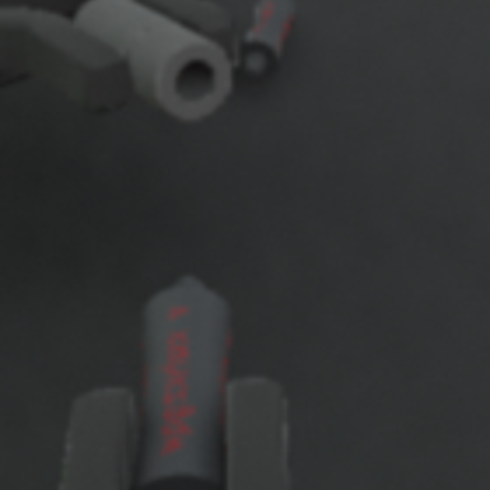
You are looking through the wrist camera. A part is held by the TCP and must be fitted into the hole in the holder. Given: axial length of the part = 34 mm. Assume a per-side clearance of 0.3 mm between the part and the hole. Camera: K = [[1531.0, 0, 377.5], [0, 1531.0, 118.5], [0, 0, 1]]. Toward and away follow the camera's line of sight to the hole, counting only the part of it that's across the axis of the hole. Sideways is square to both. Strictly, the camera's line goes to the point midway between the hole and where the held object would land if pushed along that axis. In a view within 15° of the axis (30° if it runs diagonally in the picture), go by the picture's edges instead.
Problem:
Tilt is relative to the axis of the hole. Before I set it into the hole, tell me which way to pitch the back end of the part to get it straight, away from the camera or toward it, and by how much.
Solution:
Away from the camera by 16°

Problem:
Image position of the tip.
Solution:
[188, 286]

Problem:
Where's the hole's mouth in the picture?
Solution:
[195, 81]

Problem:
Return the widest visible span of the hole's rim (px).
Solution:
44

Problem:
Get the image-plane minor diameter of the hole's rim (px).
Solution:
38

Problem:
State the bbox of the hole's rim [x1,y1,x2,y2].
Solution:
[175, 60, 215, 103]

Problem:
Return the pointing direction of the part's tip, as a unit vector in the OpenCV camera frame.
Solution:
[-0.09, -0.48, 0.87]

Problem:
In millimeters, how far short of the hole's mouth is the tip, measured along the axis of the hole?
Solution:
13.3 mm

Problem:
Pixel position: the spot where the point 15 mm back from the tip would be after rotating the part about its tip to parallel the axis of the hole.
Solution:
[260, 344]

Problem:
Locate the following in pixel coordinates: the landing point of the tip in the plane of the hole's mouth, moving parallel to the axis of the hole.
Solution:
[133, 243]
